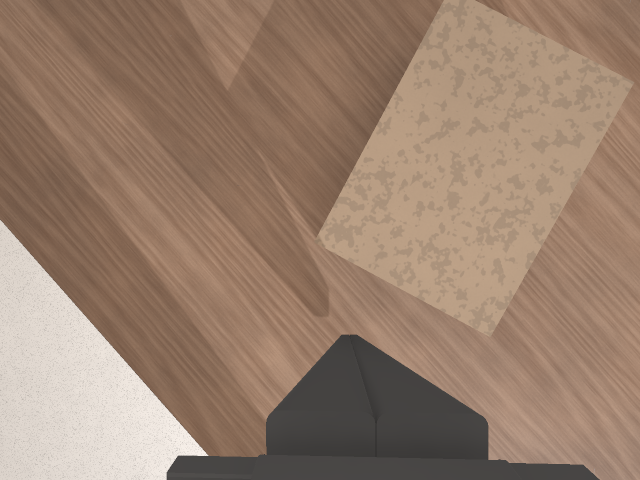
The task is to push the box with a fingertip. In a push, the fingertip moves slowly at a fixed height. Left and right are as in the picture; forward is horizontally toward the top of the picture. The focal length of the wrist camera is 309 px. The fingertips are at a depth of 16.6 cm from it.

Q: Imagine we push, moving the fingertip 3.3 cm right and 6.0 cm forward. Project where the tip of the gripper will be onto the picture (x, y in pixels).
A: (411, 236)

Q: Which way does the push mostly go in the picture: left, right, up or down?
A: up

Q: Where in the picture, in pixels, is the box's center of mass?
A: (451, 173)

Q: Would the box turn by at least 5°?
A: No

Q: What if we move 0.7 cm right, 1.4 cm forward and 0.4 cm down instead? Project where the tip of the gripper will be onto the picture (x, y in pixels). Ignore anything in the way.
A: (362, 320)

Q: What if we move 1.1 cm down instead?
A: (348, 341)
